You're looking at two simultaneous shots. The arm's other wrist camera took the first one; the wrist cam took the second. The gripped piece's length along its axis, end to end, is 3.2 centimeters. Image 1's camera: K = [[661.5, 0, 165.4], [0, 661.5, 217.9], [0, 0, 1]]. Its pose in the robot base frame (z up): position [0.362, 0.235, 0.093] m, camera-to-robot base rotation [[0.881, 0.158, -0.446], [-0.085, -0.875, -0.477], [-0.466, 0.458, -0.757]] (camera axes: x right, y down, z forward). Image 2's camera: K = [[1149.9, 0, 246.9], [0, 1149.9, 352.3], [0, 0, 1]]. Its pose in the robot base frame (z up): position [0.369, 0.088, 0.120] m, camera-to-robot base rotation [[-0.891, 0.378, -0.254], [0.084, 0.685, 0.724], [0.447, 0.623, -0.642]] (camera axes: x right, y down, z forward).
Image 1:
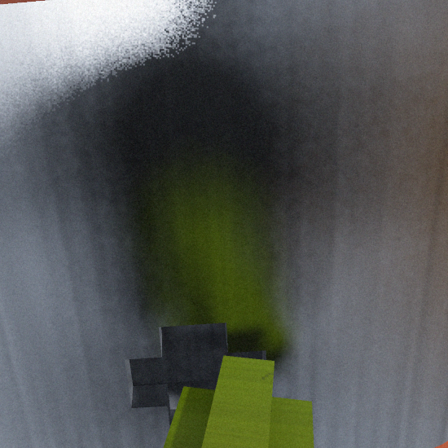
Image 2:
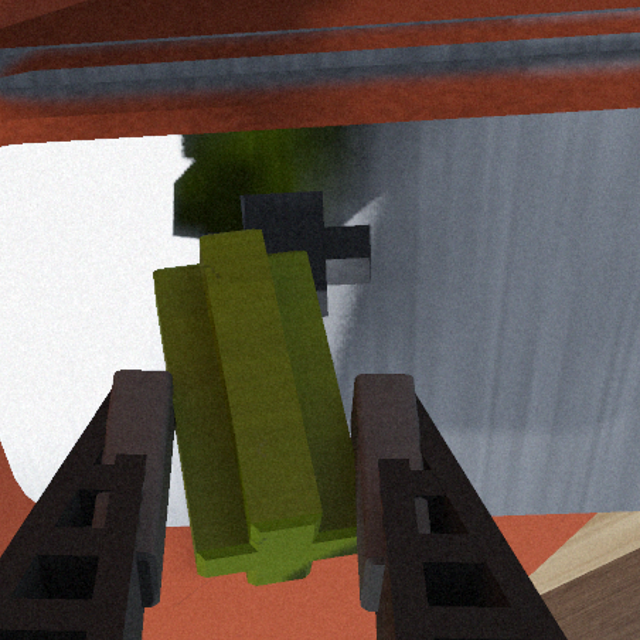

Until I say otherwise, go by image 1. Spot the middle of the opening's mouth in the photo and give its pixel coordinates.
(196, 380)
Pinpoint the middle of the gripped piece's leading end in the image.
(245, 413)
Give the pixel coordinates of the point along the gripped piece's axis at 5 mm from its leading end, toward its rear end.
(242, 434)
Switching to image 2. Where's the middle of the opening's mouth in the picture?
(286, 259)
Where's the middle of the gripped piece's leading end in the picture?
(228, 272)
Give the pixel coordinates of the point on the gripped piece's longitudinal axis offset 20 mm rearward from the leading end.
(261, 440)
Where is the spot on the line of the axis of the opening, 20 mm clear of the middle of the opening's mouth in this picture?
(287, 395)
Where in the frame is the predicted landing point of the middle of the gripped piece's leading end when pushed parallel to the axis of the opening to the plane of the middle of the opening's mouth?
(230, 246)
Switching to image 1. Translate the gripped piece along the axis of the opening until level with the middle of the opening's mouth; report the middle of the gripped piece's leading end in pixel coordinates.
(242, 390)
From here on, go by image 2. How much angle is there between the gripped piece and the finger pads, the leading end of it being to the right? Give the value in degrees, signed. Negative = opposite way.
-11
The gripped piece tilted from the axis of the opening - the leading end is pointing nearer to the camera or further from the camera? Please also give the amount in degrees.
14° nearer
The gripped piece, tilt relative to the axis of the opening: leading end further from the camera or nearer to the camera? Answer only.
Nearer
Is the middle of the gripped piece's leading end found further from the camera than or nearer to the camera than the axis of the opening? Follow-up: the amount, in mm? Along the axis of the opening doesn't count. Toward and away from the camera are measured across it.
1.7 mm nearer
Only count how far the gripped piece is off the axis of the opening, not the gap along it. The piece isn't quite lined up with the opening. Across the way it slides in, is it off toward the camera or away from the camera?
toward
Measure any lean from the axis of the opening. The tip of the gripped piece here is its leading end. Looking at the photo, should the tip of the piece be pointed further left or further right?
It should be pointed further right.
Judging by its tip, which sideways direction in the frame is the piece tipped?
Left
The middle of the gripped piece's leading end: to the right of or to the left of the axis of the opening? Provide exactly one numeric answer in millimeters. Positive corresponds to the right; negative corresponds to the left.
-6.2
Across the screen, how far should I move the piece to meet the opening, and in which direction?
6.2 mm to the right
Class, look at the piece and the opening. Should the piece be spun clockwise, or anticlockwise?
anticlockwise
